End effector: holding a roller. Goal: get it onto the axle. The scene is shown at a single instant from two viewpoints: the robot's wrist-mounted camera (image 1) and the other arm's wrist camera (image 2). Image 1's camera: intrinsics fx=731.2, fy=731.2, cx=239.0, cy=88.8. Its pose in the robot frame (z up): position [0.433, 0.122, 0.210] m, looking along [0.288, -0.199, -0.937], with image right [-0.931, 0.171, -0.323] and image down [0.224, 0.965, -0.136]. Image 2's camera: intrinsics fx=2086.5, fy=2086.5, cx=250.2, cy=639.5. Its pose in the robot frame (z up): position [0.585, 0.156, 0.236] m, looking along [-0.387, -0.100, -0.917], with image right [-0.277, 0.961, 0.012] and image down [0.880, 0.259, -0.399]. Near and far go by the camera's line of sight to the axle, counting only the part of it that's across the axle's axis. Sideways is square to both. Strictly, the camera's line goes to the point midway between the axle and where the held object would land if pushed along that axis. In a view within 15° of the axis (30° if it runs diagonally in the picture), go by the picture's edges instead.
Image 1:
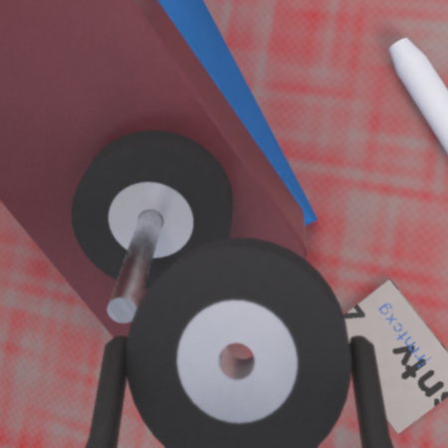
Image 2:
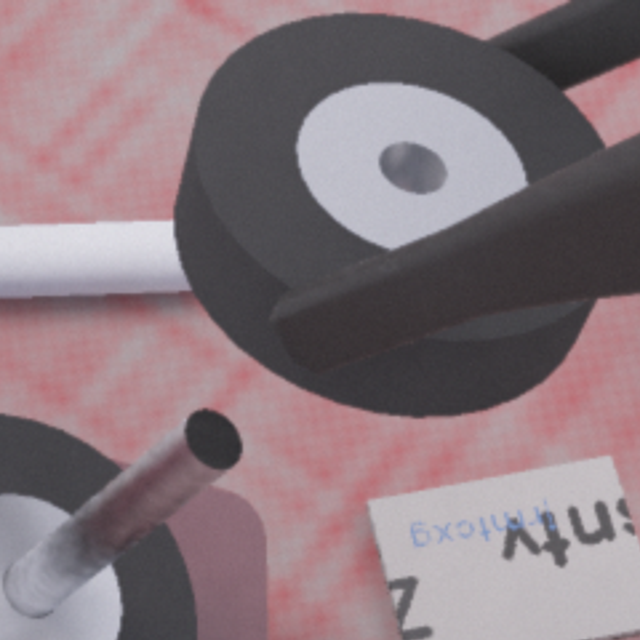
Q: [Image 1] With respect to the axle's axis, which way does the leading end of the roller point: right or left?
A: Right

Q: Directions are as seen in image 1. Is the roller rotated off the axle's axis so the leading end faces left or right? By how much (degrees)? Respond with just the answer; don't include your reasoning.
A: Right, 7.2°

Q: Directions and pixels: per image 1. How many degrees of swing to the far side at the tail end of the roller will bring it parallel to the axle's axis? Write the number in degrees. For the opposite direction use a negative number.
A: 20.8

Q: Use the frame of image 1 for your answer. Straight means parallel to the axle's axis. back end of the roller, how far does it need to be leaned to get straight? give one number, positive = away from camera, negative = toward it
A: +20.8°
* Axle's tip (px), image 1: (122, 310)
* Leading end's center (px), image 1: (242, 342)
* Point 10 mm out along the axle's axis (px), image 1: (111, 345)
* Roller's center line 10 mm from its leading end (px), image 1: (237, 359)
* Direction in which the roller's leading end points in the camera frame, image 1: [0.10, 0.05, 0.99]
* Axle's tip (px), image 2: (213, 439)
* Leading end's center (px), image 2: (381, 255)
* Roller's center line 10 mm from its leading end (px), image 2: (410, 174)
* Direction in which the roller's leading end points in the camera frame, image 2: [-0.20, 0.53, 0.82]
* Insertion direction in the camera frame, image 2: [-0.53, 0.35, 0.77]
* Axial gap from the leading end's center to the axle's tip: 6.9 mm
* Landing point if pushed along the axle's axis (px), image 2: (337, 292)
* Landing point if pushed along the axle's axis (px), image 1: (244, 318)

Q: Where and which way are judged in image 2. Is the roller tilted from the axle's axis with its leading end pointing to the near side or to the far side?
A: Far side
